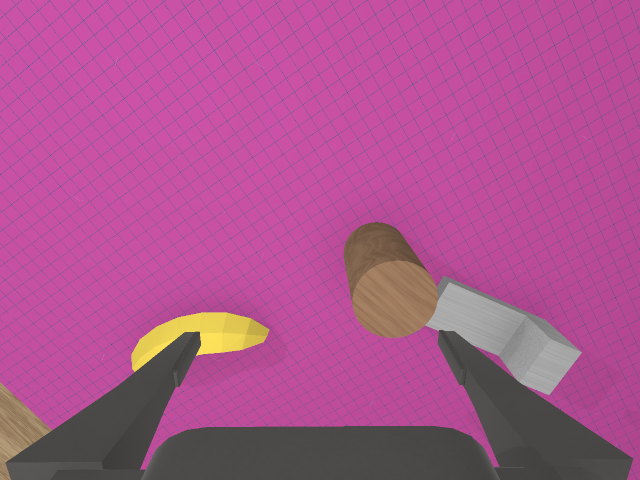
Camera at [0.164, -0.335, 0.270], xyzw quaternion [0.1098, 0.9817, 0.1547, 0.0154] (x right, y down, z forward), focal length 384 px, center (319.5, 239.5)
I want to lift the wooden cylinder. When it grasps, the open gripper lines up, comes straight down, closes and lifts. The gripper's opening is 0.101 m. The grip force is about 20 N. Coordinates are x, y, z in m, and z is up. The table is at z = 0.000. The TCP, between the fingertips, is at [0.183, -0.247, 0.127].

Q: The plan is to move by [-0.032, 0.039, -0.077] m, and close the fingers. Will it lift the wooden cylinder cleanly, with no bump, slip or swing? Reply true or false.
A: false

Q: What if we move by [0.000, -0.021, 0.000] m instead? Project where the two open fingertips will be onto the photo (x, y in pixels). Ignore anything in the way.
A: [184, 294] and [431, 292]

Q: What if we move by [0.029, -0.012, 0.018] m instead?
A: [102, 352] and [370, 350]

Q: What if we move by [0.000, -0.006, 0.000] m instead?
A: [196, 325] and [436, 323]

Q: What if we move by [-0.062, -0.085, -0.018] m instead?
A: [296, 96] and [552, 95]

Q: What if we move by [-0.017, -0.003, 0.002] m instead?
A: [236, 325] and [479, 324]

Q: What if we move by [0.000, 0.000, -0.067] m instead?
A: [233, 275] and [404, 274]

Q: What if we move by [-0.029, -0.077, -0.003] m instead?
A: [211, 139] and [485, 138]

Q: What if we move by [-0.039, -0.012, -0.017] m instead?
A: [286, 277] and [509, 276]
